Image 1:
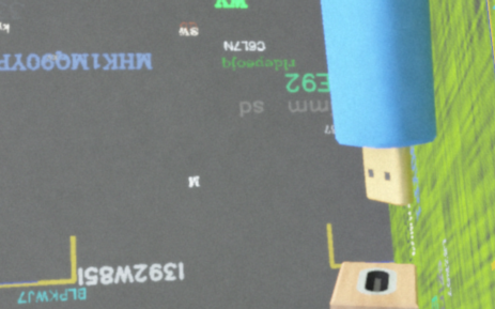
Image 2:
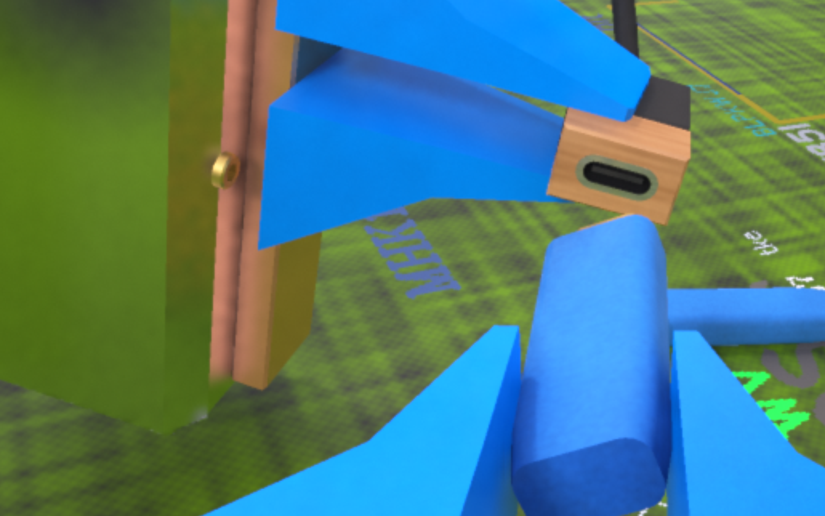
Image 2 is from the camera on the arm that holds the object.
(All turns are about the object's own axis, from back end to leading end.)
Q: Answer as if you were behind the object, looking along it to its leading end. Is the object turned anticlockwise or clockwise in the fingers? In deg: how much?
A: Anticlockwise, 21 degrees
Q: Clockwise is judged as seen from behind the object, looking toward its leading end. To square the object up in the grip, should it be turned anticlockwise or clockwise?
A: Clockwise
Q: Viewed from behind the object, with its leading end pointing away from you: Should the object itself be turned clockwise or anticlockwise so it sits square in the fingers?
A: Clockwise
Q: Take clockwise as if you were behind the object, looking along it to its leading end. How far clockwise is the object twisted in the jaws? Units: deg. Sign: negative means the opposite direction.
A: -21
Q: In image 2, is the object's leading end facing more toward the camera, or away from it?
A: Away
